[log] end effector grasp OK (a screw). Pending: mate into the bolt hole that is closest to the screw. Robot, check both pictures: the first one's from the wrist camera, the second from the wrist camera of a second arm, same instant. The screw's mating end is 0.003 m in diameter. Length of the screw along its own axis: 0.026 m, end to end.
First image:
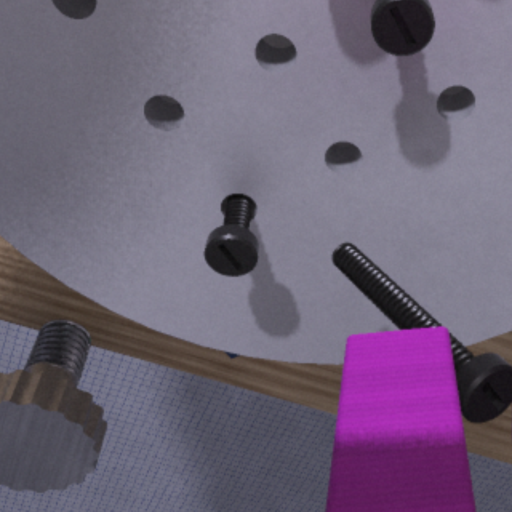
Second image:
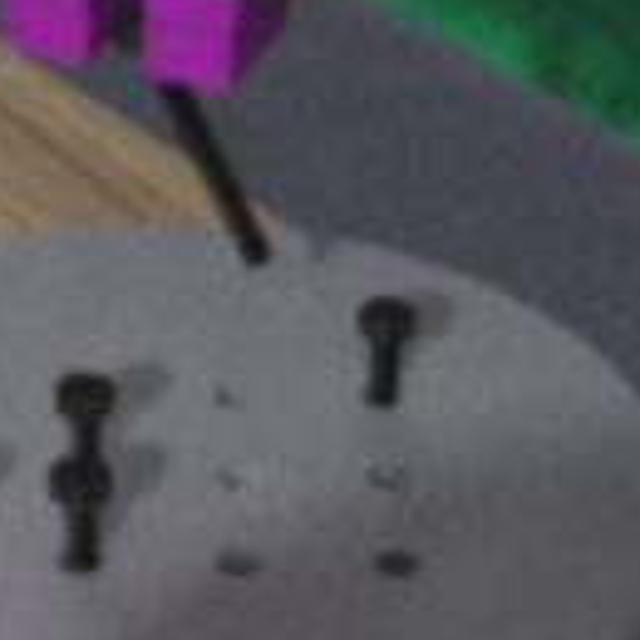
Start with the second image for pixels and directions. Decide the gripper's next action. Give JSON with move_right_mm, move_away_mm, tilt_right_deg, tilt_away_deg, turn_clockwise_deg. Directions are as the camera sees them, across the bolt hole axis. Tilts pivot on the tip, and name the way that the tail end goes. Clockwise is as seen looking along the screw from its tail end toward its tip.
{"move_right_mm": -2.0, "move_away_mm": -3.7, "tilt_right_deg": 27, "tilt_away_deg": -7, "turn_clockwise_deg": 0}

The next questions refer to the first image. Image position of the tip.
(343, 254)

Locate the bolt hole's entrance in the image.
(343, 158)

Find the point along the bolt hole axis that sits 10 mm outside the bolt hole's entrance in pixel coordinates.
(344, 208)

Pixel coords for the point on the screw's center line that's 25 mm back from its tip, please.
(485, 389)

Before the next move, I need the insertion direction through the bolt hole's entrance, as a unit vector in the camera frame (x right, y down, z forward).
[-0.06, -0.64, 0.76]

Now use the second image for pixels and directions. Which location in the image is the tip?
(261, 261)

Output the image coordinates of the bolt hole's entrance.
(235, 394)

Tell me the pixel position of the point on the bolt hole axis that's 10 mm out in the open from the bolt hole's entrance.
(238, 302)

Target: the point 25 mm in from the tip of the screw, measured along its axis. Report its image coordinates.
(140, 25)

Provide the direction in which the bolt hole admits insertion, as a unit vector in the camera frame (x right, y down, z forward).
[0.01, 0.78, 0.62]

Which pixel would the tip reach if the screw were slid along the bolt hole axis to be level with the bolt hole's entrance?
(256, 375)

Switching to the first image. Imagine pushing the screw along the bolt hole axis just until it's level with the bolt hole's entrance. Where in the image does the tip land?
(343, 189)
